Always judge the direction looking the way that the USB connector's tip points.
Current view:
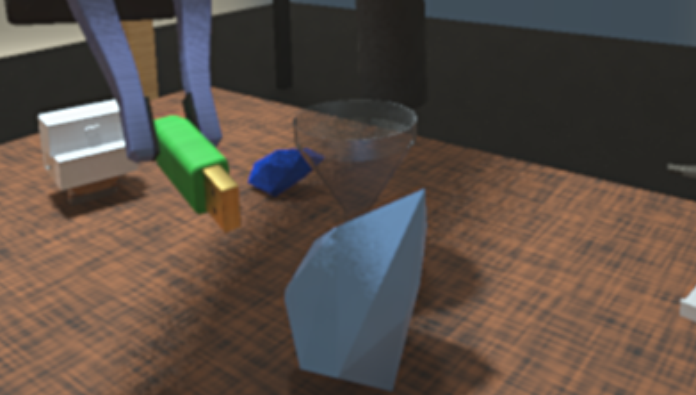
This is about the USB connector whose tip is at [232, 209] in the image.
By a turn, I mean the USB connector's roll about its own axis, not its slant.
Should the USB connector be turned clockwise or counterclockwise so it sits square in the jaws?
Counterclockwise
